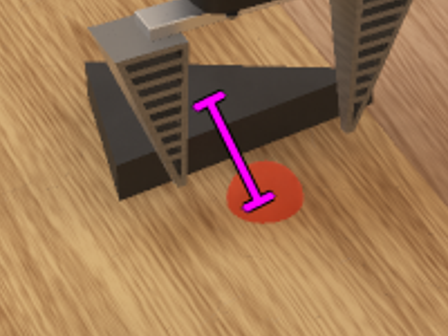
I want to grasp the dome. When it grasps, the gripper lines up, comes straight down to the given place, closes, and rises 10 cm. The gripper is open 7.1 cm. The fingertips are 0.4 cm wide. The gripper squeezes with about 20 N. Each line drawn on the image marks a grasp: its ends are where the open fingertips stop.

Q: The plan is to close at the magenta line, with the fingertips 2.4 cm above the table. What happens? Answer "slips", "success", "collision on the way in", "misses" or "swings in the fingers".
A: misses
